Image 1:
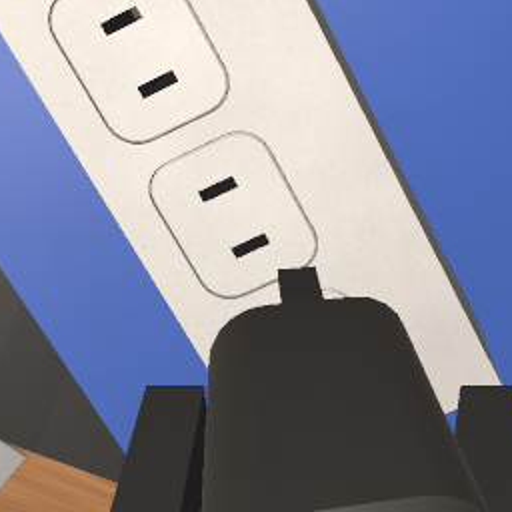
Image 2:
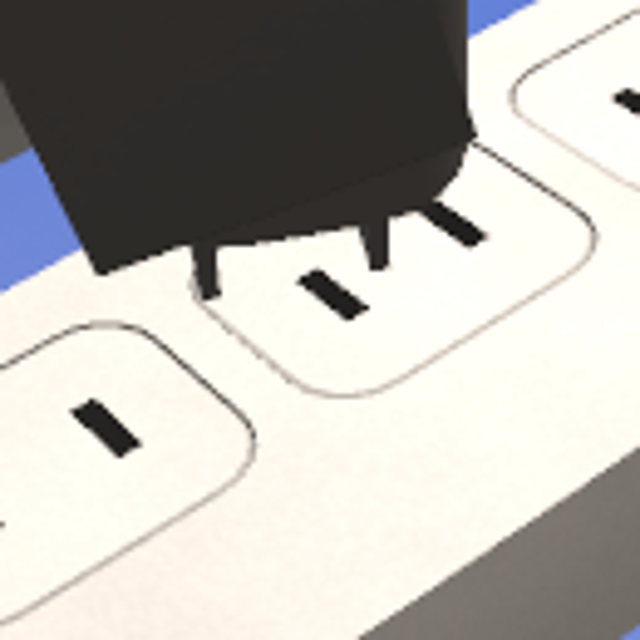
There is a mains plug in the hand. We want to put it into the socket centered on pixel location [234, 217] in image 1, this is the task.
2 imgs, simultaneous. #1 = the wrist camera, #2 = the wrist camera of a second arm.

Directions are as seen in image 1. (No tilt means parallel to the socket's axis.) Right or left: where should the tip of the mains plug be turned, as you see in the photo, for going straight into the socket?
right
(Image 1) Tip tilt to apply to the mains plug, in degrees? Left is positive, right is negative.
-8°
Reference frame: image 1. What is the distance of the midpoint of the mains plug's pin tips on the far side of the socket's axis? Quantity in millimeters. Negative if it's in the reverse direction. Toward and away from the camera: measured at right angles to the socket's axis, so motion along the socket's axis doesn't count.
7.1
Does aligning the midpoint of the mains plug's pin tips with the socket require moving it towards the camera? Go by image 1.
Yes
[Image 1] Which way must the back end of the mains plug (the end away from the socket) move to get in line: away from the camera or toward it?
Away from the camera
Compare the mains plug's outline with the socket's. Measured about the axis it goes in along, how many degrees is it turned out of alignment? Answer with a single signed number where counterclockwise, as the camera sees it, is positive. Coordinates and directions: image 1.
-26 degrees
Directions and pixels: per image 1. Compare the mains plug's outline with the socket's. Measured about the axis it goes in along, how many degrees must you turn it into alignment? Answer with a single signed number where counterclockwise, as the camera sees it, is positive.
+26 degrees
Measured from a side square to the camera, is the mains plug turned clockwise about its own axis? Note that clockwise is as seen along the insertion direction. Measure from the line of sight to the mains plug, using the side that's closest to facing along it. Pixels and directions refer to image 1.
Yes
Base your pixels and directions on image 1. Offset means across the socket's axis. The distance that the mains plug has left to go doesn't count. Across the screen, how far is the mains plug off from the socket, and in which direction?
13.3 mm to the right
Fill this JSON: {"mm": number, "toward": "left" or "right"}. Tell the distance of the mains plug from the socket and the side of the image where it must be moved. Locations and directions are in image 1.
{"mm": 13.3, "toward": "left"}
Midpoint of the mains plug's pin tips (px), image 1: [296, 306]
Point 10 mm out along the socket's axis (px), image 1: [225, 248]
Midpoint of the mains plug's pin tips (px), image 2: [288, 257]
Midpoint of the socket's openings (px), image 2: [393, 258]
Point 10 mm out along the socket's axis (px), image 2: [380, 162]
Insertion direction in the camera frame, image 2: [0.03, 0.82, 0.57]
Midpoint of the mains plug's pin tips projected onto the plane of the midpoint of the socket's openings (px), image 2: [309, 377]
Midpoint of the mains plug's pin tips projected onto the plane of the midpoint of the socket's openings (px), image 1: [299, 263]
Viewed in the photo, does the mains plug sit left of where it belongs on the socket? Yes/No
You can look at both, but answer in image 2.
Yes
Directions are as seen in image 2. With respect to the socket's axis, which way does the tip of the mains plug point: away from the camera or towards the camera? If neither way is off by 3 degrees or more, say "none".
Away
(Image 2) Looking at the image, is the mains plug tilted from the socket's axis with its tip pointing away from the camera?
Yes
